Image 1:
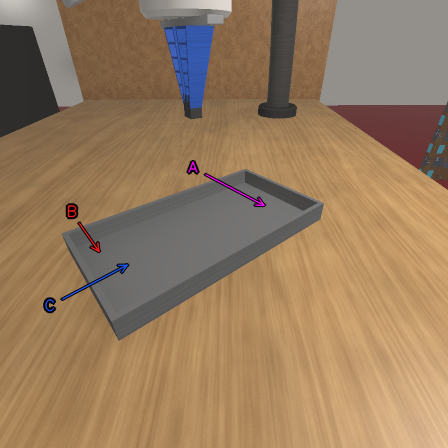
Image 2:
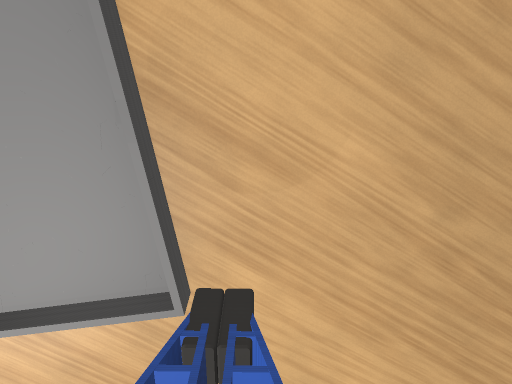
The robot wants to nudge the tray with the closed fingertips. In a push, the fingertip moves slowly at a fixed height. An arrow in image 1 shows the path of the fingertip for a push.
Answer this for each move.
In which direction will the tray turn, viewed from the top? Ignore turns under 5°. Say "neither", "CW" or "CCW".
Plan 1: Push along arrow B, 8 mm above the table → CCW
